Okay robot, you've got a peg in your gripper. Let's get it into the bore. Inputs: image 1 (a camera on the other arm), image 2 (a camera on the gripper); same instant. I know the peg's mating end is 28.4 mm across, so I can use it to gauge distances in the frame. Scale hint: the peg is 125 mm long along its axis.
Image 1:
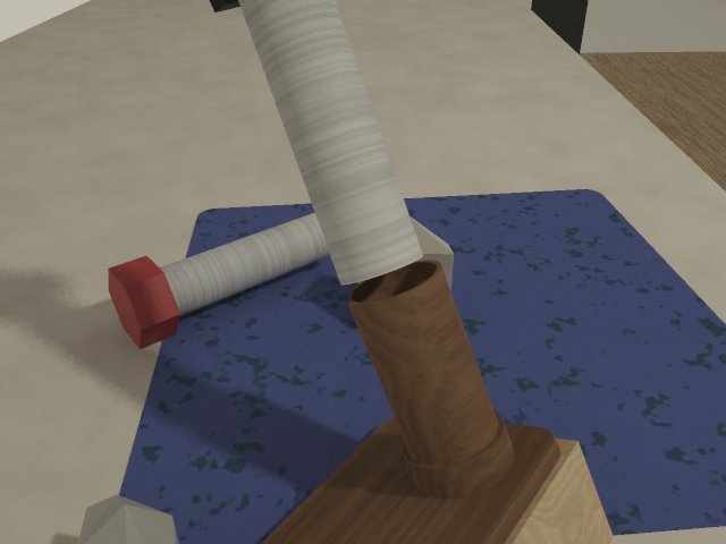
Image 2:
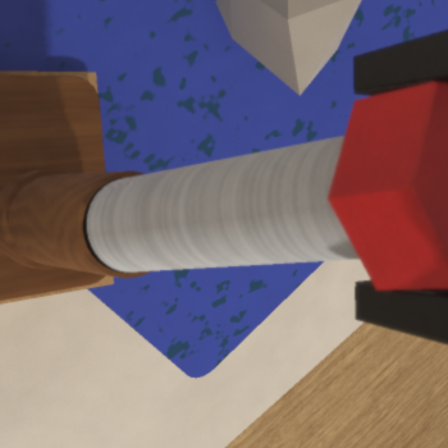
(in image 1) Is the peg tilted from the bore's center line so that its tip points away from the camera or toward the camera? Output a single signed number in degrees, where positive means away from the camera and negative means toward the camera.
-9
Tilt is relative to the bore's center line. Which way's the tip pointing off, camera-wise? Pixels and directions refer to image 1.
Toward the camera.
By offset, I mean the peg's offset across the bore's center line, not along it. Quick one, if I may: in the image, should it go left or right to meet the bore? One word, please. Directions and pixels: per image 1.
right
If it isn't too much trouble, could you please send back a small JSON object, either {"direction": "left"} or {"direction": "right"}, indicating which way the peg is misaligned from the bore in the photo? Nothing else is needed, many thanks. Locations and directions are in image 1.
{"direction": "left"}
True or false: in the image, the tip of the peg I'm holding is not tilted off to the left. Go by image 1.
False
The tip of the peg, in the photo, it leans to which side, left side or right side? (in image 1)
left
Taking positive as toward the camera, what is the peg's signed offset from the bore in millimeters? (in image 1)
+1.7 mm
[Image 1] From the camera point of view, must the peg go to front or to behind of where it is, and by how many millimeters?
To behind, 1.7 mm
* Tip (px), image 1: [381, 269]
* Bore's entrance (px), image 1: [393, 281]
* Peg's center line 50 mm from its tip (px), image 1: [329, 122]
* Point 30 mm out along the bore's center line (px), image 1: [360, 197]
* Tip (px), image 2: [130, 225]
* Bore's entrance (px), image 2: [130, 224]
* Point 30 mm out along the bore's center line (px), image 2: [178, 227]
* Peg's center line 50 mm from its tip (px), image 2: [237, 211]
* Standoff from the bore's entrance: 5.7 mm
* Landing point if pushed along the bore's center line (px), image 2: [122, 224]
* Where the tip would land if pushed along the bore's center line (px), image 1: [387, 285]
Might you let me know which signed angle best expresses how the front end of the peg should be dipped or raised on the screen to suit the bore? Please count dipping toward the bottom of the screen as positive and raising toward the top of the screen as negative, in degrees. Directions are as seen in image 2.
-6°
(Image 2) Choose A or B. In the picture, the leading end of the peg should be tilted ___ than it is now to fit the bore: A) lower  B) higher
B
